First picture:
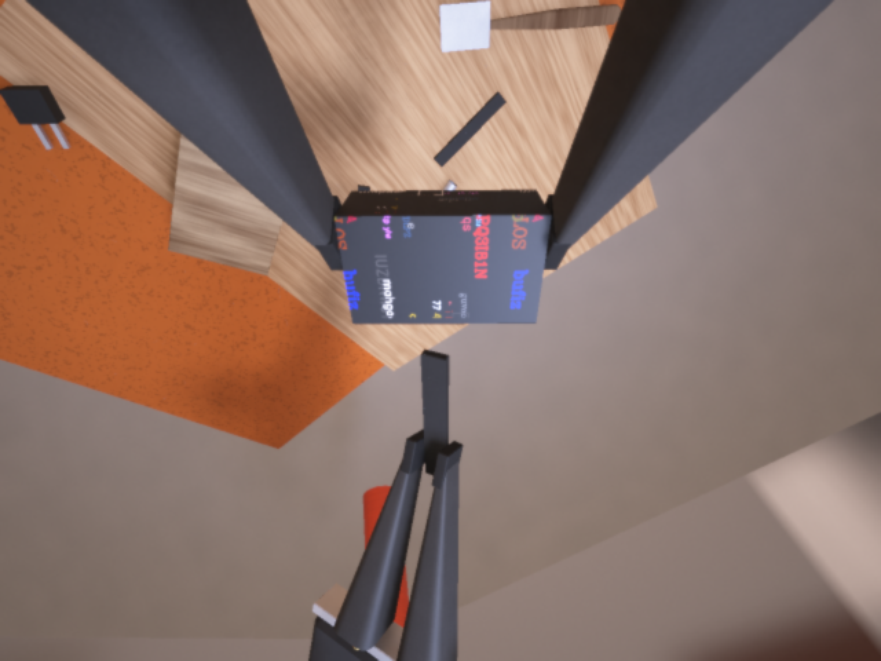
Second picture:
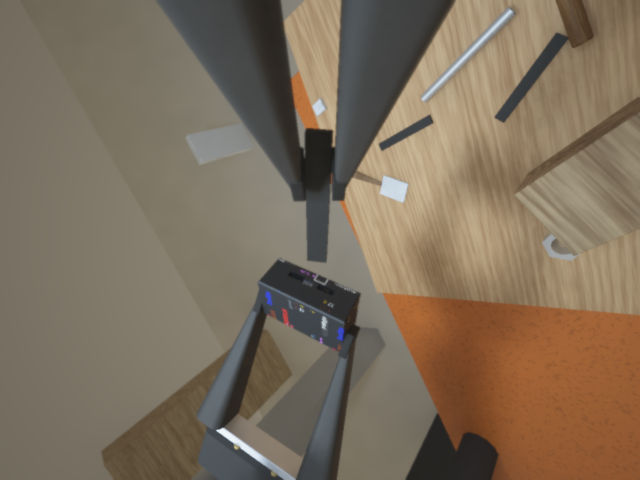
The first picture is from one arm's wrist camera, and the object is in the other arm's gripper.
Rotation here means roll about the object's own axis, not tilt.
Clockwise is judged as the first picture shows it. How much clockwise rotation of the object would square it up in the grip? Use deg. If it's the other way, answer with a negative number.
8
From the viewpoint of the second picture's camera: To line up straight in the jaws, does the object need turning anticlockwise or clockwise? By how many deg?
8° anticlockwise
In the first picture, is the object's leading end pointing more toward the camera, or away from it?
Toward
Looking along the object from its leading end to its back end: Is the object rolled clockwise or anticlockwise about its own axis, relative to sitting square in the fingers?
Anticlockwise
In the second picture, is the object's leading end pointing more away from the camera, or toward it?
Away
